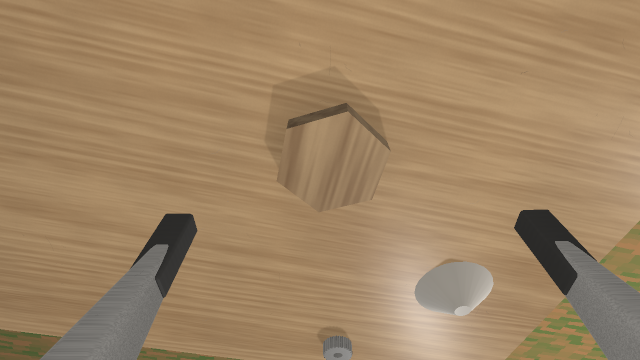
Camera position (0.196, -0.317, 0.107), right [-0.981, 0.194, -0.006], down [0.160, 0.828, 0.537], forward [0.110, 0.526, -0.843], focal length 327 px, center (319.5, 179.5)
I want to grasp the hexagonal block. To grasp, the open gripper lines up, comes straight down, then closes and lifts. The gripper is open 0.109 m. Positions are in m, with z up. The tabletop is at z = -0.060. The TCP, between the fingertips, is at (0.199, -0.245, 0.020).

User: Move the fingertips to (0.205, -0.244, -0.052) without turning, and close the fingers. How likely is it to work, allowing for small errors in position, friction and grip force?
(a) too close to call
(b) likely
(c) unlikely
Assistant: a
